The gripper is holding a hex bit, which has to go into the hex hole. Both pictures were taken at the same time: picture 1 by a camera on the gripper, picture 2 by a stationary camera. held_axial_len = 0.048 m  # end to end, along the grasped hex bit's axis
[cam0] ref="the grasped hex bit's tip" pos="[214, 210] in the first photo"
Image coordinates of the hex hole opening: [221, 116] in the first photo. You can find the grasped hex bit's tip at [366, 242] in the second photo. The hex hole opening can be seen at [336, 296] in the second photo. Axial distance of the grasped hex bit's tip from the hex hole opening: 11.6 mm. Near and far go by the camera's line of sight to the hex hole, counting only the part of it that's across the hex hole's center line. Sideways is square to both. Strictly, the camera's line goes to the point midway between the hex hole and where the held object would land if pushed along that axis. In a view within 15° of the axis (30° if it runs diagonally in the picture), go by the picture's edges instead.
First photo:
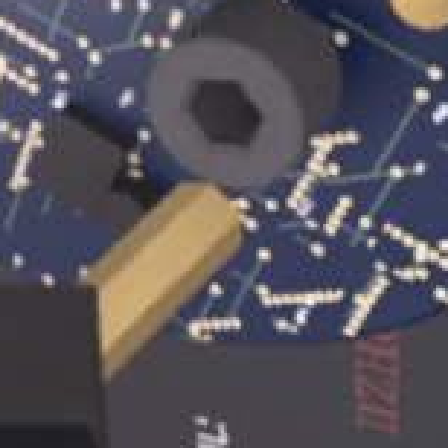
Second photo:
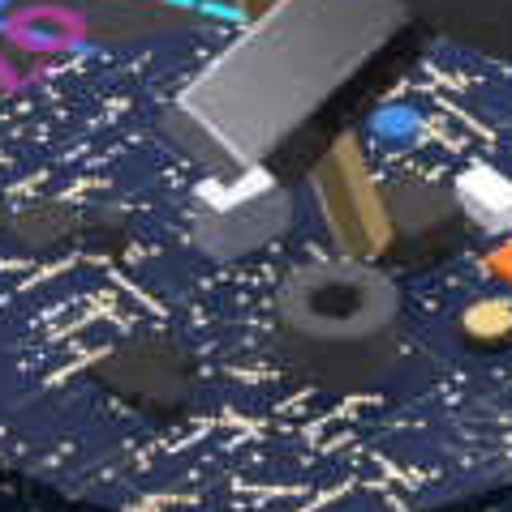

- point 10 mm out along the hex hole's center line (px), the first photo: [170, 174]
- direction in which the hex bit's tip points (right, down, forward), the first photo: [0.67, -0.60, 0.45]
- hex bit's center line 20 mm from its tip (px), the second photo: [318, 125]
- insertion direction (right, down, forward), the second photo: [-0.05, 0.81, 0.59]
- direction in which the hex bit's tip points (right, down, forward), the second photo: [0.23, 0.74, 0.63]
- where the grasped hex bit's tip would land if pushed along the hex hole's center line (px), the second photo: [365, 314]
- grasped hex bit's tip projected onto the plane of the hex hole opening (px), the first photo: [271, 141]

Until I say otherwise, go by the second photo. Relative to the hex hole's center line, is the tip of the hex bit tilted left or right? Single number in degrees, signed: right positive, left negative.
+16.5

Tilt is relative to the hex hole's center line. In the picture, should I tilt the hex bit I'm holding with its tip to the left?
Yes

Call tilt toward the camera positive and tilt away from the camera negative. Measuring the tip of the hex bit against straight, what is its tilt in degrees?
-3.4°

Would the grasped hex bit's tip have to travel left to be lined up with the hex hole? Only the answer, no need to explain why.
yes

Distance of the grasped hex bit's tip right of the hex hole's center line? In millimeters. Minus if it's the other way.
+3.6

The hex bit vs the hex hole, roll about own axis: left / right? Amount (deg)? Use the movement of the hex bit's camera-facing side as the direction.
15.4° right

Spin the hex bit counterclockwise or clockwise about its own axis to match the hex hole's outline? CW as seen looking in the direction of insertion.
clockwise

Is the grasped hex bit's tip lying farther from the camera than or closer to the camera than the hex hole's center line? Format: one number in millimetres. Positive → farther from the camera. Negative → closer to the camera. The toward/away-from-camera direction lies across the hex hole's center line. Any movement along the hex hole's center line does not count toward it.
-3.3

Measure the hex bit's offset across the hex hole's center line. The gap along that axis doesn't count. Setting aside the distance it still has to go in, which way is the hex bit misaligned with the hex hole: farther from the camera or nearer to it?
Nearer
